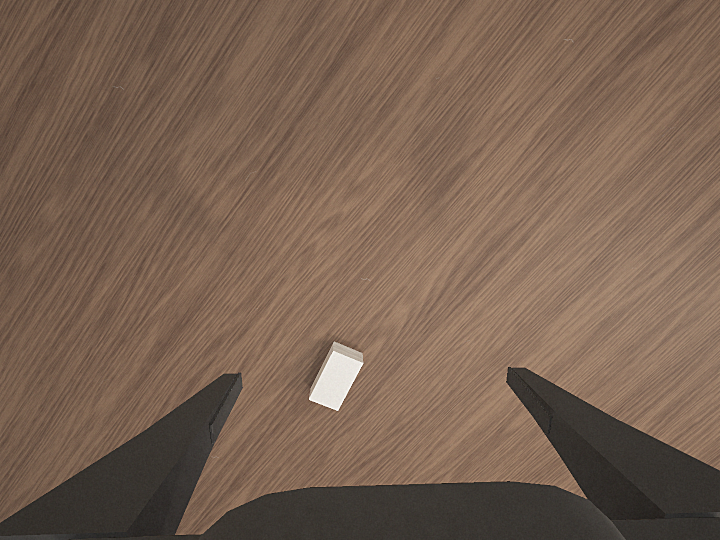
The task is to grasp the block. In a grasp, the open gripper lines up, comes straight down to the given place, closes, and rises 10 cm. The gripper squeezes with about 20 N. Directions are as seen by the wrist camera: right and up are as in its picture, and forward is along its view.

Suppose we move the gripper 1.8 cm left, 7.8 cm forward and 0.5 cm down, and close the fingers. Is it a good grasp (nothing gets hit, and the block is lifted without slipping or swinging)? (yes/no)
no

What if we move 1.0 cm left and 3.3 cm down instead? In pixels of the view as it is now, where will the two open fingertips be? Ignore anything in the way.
(218, 461) and (483, 453)

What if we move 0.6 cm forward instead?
(246, 375) and (501, 370)
